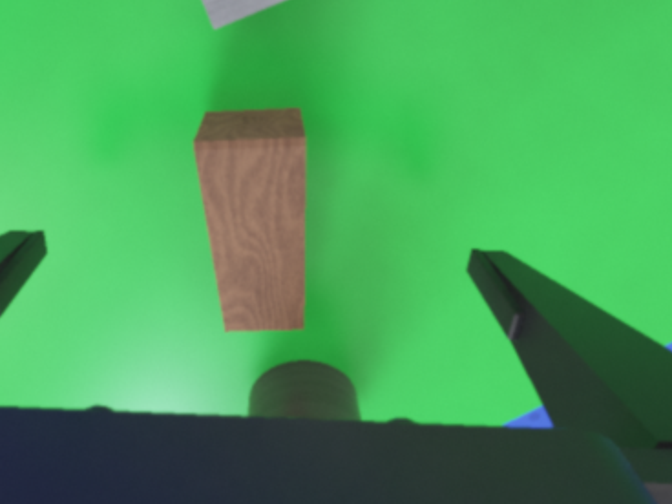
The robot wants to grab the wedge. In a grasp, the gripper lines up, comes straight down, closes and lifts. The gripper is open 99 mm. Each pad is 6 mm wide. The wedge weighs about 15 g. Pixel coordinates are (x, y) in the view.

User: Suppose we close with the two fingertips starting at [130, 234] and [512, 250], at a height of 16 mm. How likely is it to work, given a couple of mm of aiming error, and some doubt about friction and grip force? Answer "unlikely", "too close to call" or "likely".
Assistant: too close to call
